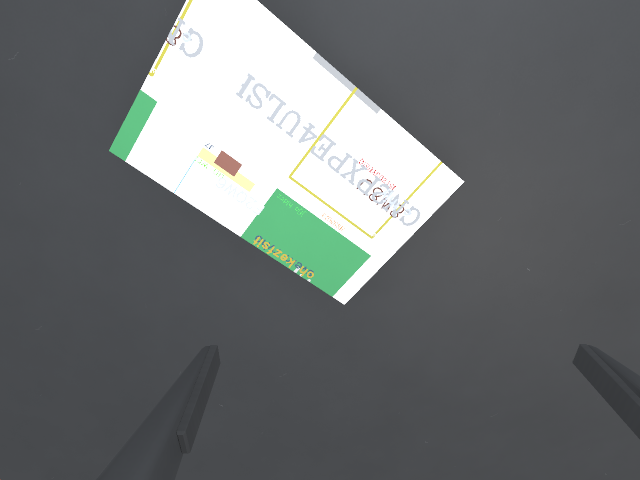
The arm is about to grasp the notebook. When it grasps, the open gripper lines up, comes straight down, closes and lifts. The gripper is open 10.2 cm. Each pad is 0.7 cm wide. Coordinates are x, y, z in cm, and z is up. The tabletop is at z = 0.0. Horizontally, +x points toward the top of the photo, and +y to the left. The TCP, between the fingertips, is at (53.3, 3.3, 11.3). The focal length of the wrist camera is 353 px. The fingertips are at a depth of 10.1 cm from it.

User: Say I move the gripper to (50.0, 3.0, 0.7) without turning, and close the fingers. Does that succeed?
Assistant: No.
